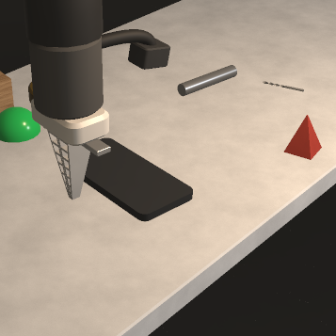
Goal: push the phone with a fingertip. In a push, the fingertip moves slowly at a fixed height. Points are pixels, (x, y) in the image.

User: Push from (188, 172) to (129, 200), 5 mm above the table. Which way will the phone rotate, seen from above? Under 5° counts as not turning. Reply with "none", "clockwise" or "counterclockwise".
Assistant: clockwise
